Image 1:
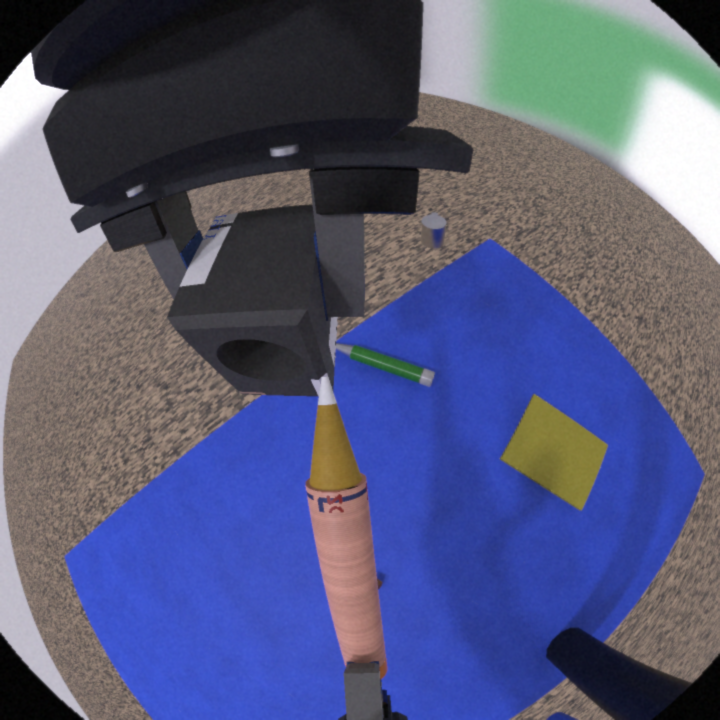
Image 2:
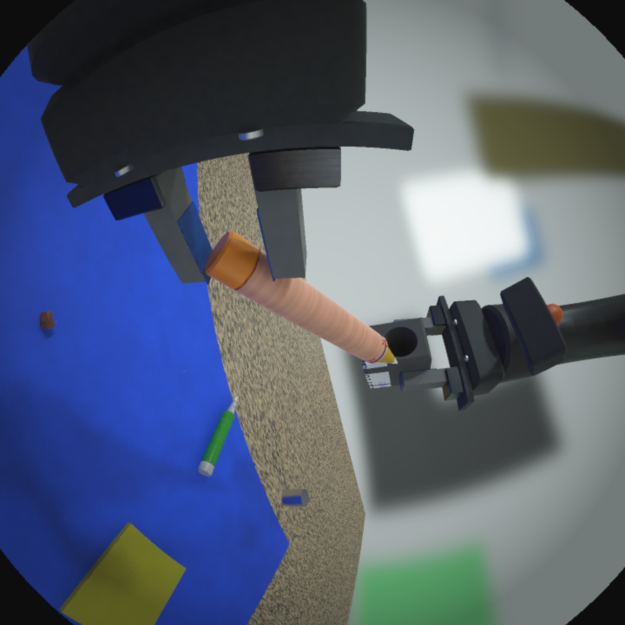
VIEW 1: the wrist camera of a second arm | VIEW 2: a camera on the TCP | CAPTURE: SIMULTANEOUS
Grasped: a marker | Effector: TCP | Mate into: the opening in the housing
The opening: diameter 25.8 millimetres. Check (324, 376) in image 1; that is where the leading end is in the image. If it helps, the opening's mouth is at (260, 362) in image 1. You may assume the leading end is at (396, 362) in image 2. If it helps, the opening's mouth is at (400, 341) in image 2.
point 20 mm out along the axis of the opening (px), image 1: (250, 434)
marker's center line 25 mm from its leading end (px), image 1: (333, 463)
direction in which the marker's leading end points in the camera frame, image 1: [-0.09, -0.99, 0.05]
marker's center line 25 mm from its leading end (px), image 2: (378, 351)
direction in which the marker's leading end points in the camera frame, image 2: [0.67, 0.42, 0.62]
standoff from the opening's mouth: 1.8 mm
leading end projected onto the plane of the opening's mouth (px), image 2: (396, 363)
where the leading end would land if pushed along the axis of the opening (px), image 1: (325, 370)

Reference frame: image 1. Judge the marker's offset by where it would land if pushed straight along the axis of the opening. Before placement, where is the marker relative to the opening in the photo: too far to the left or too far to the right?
It's too far to the right.

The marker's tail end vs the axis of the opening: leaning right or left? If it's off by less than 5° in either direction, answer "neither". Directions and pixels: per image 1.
right

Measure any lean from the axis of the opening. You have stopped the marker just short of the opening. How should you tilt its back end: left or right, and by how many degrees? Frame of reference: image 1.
Left, 11.5°

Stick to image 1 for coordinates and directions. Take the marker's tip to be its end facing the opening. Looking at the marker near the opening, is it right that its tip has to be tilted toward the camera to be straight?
No
